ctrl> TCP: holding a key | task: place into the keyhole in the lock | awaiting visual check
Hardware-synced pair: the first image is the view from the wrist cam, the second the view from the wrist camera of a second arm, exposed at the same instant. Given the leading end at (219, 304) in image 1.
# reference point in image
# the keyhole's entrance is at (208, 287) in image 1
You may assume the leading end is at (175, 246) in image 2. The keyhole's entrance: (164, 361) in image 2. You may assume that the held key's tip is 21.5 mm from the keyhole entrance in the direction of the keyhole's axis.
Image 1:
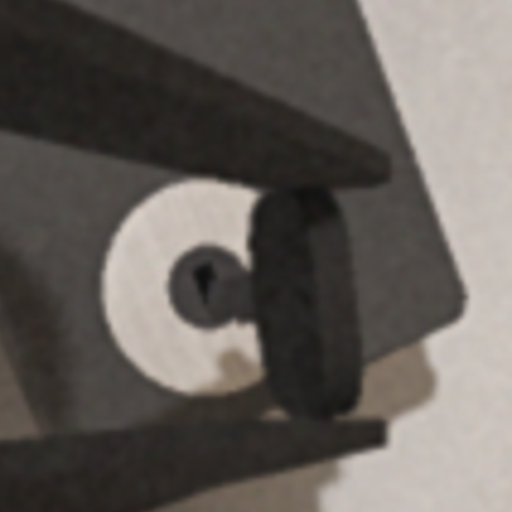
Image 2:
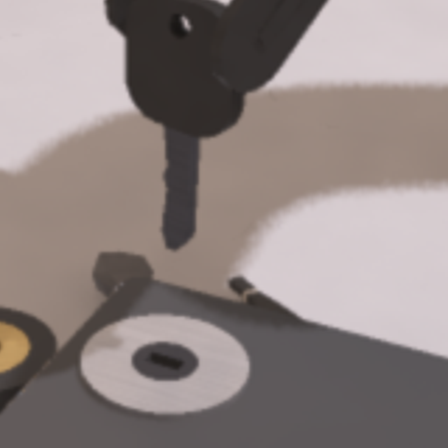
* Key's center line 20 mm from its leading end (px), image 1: (262, 303)
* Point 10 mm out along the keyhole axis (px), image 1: (225, 285)
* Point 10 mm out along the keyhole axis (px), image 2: (167, 315)
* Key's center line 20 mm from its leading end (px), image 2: (180, 142)
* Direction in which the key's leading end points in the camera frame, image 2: [-0.02, 0.85, 0.52]
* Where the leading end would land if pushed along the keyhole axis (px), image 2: (170, 347)
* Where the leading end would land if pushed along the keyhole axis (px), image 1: (184, 304)

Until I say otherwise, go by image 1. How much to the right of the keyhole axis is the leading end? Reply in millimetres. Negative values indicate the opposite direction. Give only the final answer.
-3.7

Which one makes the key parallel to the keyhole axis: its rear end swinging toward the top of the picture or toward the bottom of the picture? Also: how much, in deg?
0°

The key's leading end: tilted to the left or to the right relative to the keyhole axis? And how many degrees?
0°

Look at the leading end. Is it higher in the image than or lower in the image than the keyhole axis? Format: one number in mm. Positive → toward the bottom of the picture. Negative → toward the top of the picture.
2.5

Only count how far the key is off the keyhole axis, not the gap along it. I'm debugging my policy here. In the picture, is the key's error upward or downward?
Downward

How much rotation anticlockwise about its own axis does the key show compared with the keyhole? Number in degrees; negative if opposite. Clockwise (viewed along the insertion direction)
-16

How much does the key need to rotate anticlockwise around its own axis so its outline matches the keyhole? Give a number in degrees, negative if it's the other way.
16

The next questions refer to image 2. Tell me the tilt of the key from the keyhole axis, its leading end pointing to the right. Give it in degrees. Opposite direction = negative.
0
